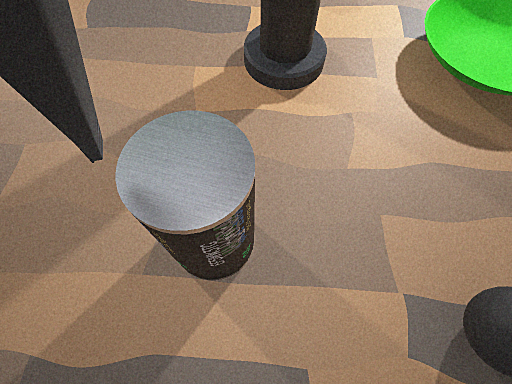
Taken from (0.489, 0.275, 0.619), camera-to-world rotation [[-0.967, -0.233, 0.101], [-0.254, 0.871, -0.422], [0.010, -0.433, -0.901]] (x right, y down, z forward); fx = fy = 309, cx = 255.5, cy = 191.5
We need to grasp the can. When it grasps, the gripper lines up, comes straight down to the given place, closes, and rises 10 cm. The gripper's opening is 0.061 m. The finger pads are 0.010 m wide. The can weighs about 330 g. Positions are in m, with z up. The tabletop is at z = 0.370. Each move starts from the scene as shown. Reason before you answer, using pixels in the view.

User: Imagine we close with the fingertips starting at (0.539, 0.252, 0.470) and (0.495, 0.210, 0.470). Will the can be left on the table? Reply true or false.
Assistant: Open fingertips: (165, 261) and (273, 204)
Their height above the table: 0.100 m
Way in: clear.
The fingers overlap it by 0.022 m from their tips.
They meet a corner or a slope.
That's too steep for friction to hold.
Answer: true

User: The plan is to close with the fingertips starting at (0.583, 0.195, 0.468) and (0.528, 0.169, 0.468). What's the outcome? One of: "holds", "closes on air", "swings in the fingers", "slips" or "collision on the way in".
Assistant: Open fingertips: (131, 148) and (235, 132)
Their height above the table: 0.098 m
Way in: clear.
The fingers overlap it by 0.024 m from their tips.
They meet a corner or a slope.
That's too steep for friction to hold.
Answer: slips
